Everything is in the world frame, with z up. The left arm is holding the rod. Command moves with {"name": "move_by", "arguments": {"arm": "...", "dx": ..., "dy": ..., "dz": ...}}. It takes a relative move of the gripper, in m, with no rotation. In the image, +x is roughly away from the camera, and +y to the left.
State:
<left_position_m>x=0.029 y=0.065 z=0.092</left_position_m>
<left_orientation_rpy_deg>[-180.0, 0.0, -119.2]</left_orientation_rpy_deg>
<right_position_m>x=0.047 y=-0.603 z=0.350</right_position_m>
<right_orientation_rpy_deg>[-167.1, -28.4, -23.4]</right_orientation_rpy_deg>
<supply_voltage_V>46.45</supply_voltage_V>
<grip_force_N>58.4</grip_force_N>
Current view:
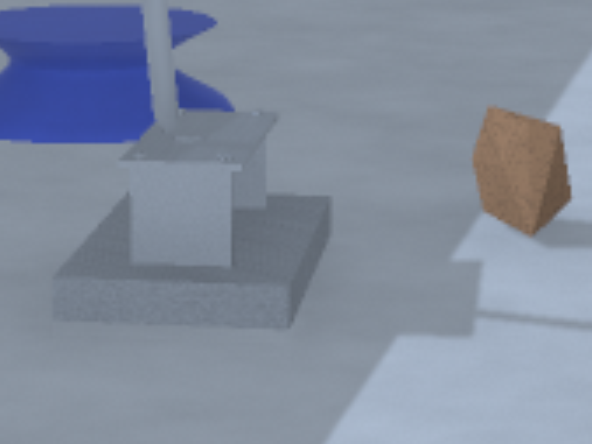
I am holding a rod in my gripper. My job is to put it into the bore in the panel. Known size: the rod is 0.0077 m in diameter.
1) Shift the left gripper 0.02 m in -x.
{"name": "move_by", "arguments": {"arm": "left", "dx": -0.020, "dy": 0.000, "dz": 0.000}}

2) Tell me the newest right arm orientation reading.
[-167.1, -28.4, -23.4]
